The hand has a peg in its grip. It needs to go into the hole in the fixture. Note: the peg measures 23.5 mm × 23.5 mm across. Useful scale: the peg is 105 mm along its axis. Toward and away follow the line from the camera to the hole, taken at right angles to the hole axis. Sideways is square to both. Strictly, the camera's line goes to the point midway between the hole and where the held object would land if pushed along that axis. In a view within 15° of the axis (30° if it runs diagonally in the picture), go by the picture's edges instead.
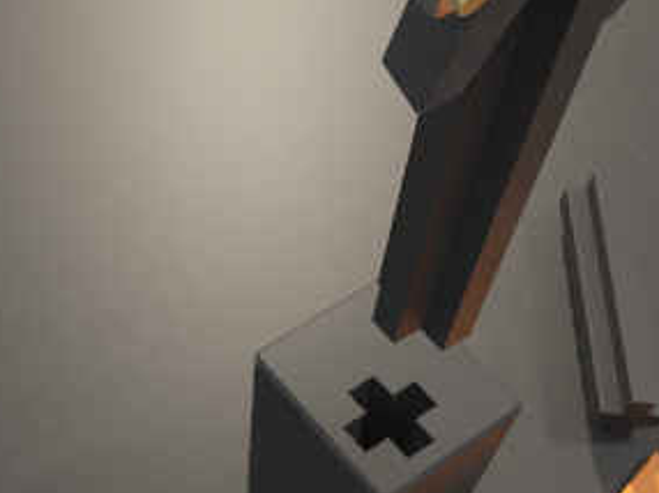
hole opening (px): [390, 416]
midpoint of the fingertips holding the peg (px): [501, 36]
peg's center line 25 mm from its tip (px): [448, 231]
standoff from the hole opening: 33.2 mm

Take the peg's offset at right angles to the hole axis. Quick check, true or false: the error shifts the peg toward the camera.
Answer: False

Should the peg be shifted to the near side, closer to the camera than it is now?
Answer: Yes
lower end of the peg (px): [422, 308]
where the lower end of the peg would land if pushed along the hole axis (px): [396, 387]
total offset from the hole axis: 9.1 mm
